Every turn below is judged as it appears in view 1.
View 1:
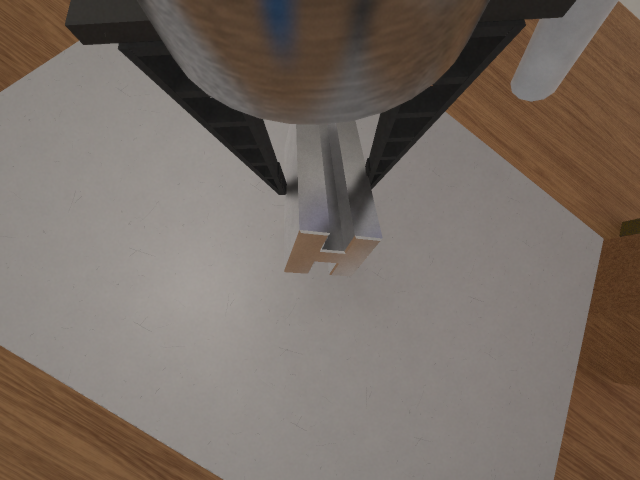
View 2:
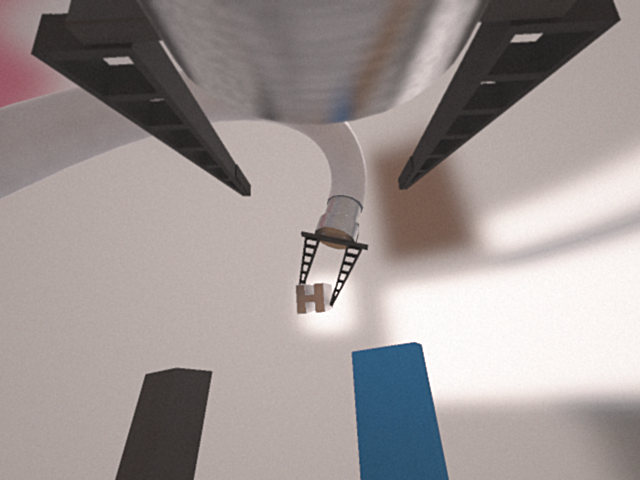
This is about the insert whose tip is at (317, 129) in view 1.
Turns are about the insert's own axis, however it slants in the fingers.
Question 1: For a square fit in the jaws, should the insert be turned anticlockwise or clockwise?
Anticlockwise
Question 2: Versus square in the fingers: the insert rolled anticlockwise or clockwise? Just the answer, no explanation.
Clockwise
